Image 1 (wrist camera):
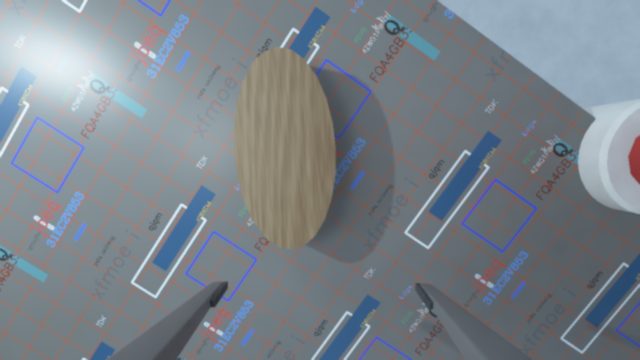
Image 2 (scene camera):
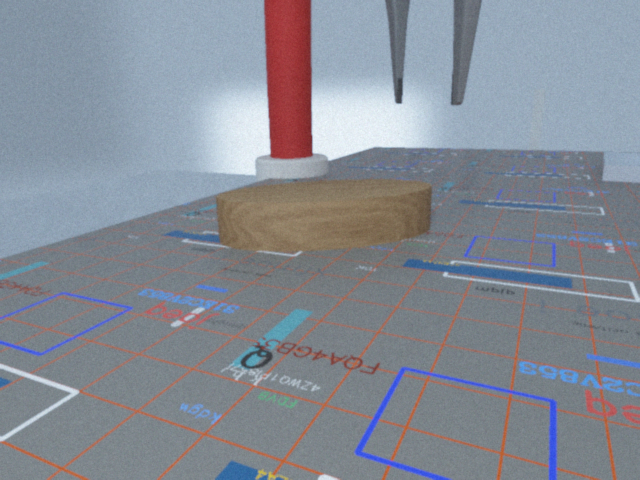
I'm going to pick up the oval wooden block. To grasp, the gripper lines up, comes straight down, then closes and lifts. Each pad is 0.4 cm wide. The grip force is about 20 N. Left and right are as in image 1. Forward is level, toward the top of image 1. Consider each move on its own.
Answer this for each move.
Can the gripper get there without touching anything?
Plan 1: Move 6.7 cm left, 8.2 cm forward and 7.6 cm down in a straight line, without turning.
No
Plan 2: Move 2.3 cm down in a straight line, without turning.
Yes
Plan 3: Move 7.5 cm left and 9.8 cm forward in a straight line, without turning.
Yes
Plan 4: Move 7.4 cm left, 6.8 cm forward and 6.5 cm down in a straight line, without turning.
No
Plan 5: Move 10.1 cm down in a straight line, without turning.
No
